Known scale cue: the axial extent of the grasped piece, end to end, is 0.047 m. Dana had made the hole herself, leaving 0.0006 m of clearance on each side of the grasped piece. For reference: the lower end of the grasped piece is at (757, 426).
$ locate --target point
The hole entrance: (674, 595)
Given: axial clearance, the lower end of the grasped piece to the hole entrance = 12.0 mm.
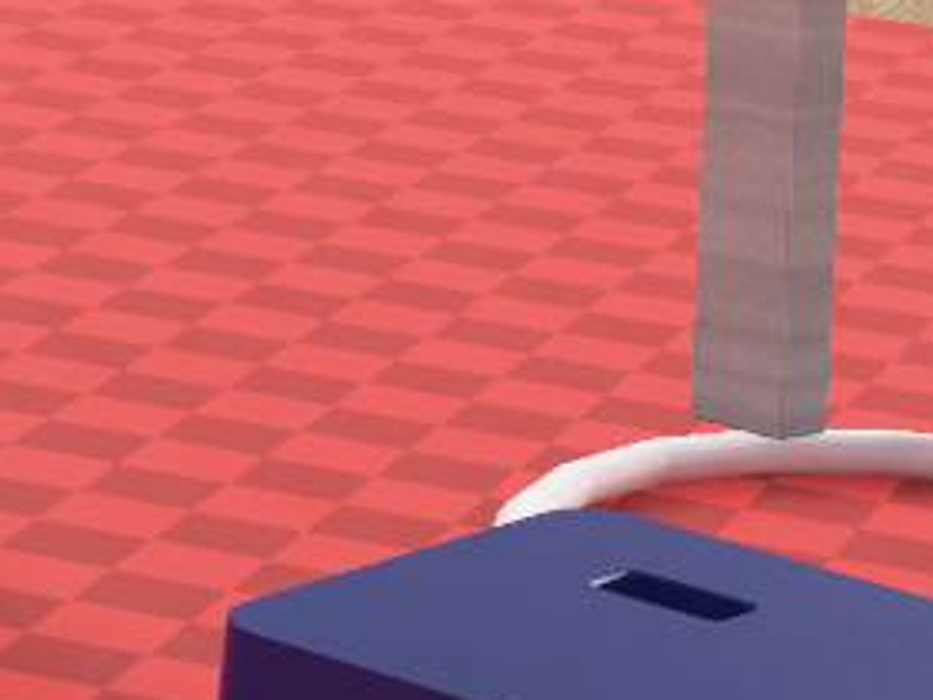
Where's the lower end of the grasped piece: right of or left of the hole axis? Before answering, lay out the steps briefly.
Leading end at (757, 426), hole at (674, 595)
Gap along the axis ≈ 12.0 mm
Pushed straight in, it lands at (732, 611)
Its miss has a component of 59.5 px right
Scale that way ≈ 16.08 px/mm
Offset = 59.5 / 16.08 = 3.7 mm
Answer: Right
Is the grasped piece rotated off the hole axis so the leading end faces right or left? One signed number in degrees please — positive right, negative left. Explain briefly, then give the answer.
Leading end at (757, 426)
20 mm back along its center line: (772, 102)
If it were straight, that would be at (801, 107)
The difference has a component of 29.4 px left
At about 16.66 px/mm, that's 29.4 / 16.66 = 1.8 mm
Its top leans asin(1.8 / 20) = 5° that way, so its leading end points right
Answer: 5
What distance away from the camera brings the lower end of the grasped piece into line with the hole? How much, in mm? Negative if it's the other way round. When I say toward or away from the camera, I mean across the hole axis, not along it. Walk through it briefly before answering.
Leading end at (757, 426), hole at (674, 595)
Gap along the axis ≈ 12.0 mm
Pushed straight in, it lands at (732, 611)
Its miss has a component of 9.1 px toward the camera
Scale that way ≈ 4.47 px/mm
Offset = 9.1 / 4.47 = 2.0 mm
Answer: 2.0
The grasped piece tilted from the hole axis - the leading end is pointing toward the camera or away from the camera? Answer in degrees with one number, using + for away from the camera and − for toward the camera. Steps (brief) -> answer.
Leading end at (757, 426)
20 mm back along its center line: (772, 102)
If it were straight, that would be at (801, 107)
The difference has a component of 2.8 px away from the camera
At about 3.29 px/mm, that's 2.8 / 3.29 = 0.9 mm
Its top leans asin(0.9 / 20) = 3° that way, so its leading end points toward the camera
Answer: -3
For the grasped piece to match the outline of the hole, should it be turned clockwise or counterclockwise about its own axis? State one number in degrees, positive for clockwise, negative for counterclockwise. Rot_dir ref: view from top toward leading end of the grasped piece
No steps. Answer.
-16
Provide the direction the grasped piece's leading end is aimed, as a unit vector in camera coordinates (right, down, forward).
[0.01, 0.95, 0.31]
